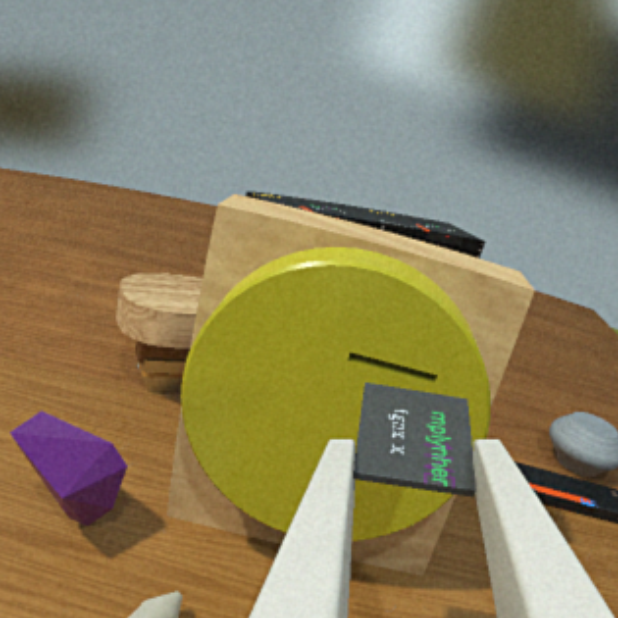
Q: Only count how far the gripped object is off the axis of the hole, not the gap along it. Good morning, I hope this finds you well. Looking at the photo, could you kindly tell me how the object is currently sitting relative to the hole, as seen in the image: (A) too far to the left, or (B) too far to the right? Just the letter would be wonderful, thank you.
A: B

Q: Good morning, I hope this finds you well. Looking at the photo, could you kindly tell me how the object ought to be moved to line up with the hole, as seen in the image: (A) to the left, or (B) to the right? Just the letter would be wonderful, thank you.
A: A

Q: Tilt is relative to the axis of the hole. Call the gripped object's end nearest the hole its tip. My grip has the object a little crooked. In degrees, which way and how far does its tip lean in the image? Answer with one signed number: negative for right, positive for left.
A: -3°

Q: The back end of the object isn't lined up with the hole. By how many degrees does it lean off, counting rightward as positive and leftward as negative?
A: -3°

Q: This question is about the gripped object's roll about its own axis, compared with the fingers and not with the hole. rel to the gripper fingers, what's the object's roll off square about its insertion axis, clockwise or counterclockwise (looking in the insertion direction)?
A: clockwise

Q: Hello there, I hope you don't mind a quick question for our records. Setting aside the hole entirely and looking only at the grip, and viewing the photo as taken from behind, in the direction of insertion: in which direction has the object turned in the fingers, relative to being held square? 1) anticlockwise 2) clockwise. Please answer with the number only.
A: 2

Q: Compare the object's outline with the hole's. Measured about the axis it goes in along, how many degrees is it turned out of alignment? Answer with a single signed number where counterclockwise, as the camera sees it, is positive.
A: +7 degrees

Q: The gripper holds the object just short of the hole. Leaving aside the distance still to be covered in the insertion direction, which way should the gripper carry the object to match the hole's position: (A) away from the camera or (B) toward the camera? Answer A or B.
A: A

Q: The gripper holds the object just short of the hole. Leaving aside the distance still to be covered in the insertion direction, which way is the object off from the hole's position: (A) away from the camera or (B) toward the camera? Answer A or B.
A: B

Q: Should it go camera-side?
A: No.

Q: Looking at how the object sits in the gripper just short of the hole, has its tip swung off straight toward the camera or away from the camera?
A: Its tip has swung 9° toward the camera.
